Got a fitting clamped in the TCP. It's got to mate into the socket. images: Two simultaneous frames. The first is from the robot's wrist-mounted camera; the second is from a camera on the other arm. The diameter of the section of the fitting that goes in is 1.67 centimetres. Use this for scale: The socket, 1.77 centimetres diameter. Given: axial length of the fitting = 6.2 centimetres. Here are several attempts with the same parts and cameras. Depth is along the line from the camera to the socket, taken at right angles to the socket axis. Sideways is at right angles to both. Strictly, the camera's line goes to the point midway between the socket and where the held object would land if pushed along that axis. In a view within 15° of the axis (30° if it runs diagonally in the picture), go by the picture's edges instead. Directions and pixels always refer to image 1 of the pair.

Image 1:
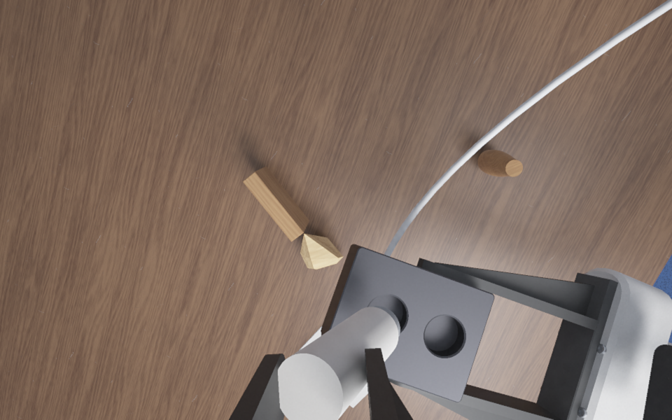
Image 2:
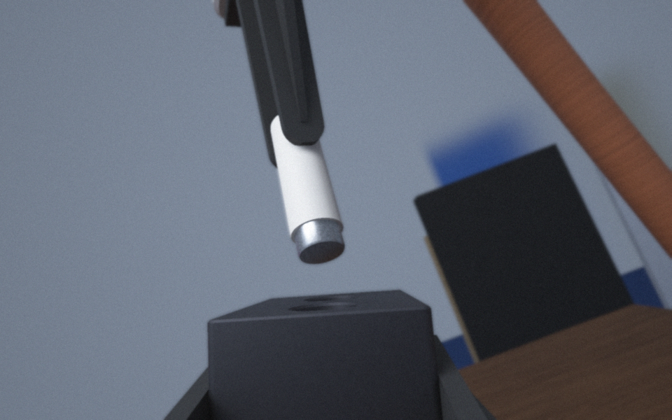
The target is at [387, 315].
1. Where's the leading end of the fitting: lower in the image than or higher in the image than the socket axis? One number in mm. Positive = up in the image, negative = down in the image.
-1
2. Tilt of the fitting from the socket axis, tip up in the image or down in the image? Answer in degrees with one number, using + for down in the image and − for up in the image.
-2
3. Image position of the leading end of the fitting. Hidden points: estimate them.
[379, 326]

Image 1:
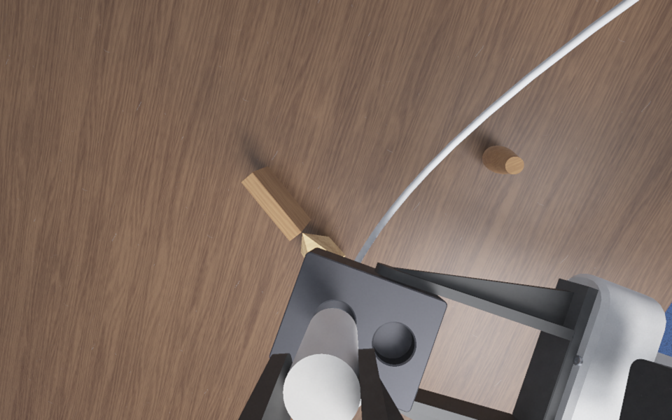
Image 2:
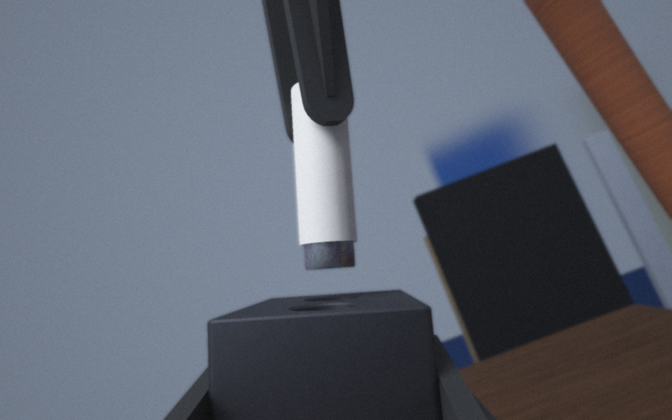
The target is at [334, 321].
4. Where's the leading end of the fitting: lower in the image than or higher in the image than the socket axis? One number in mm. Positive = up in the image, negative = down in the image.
0
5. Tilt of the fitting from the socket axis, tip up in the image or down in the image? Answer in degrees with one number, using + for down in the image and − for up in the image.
0
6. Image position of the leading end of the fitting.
[333, 327]

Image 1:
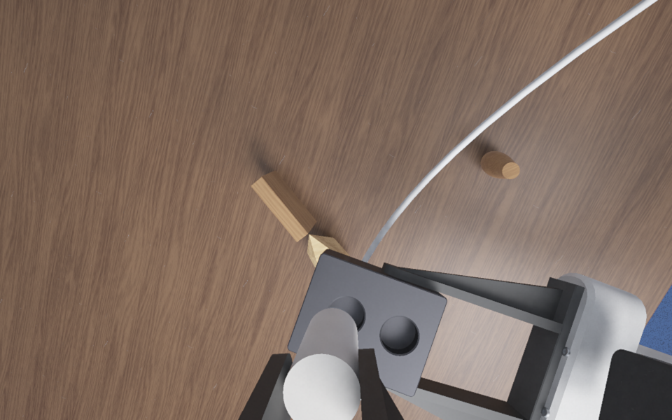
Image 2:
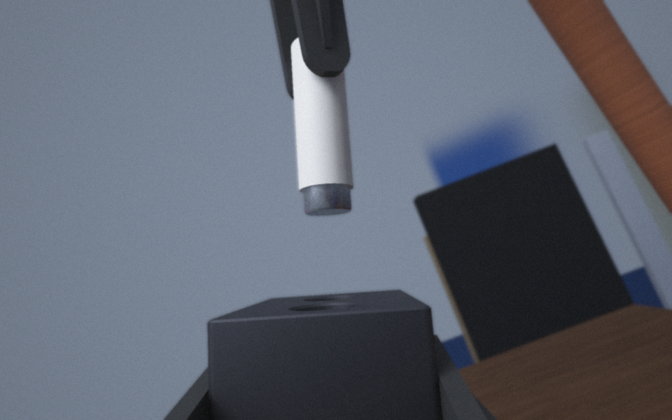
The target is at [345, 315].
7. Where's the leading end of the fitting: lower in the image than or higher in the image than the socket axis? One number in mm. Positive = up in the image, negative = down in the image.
+2
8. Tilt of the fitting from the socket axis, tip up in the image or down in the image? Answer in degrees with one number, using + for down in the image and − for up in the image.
0
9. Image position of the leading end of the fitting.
[333, 327]

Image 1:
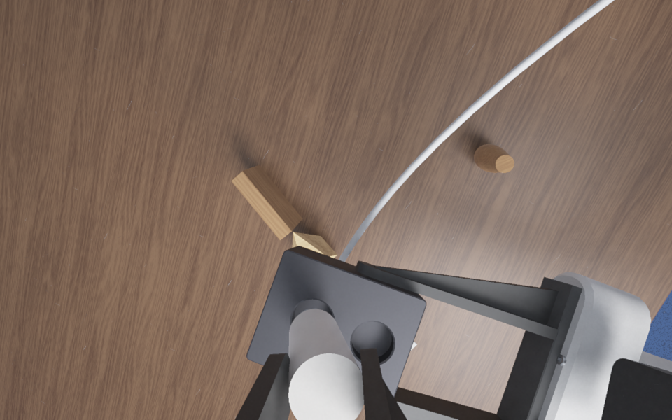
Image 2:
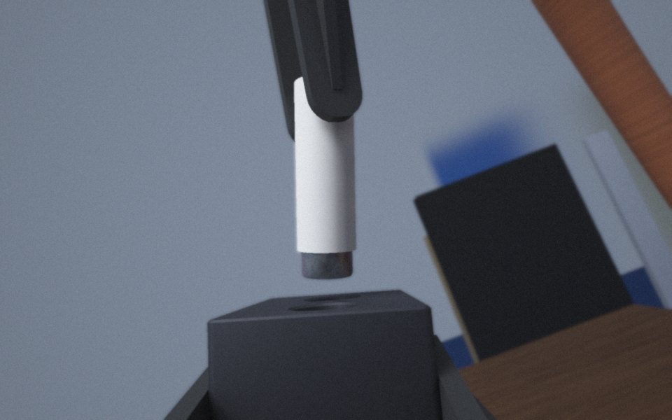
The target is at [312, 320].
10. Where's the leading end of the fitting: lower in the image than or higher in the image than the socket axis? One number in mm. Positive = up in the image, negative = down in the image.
-1
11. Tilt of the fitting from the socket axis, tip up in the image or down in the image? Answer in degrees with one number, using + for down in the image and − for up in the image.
0
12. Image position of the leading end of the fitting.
[312, 328]

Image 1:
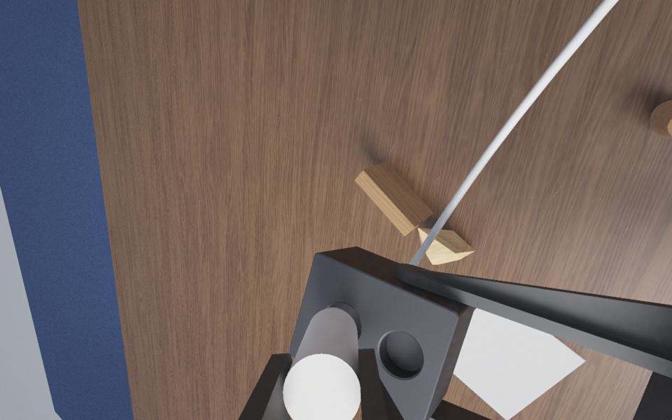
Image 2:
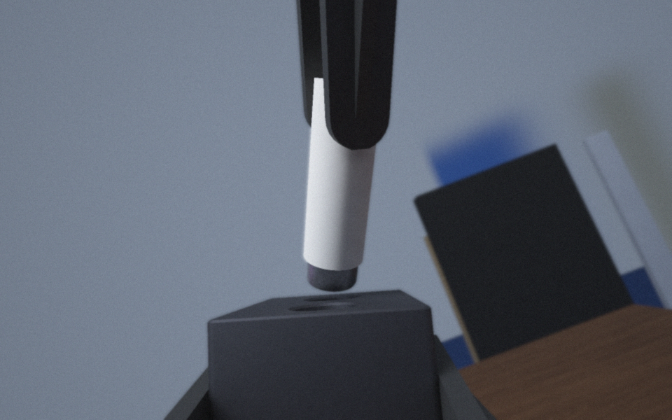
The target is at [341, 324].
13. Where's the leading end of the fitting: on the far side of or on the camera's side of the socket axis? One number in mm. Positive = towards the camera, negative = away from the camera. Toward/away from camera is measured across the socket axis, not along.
0
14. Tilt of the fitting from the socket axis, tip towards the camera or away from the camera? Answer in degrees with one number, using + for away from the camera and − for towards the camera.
+26
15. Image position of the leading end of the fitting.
[333, 327]

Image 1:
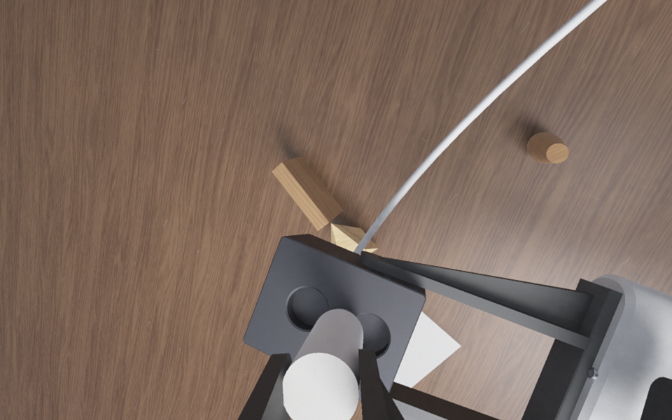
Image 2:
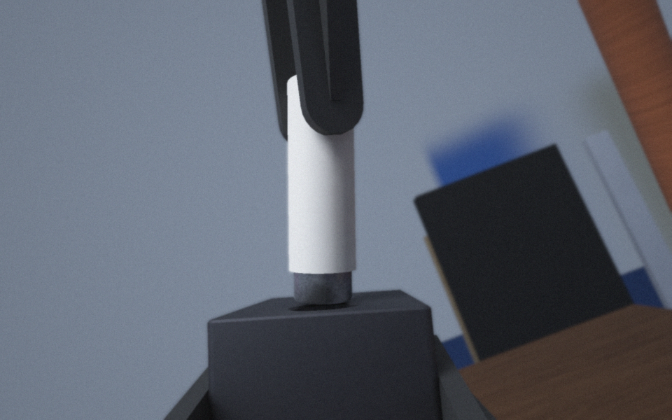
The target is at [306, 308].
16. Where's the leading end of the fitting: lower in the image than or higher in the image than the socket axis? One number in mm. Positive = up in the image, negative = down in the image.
-7
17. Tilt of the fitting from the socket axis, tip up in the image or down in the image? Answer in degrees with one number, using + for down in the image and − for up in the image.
+1
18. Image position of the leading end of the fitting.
[340, 328]
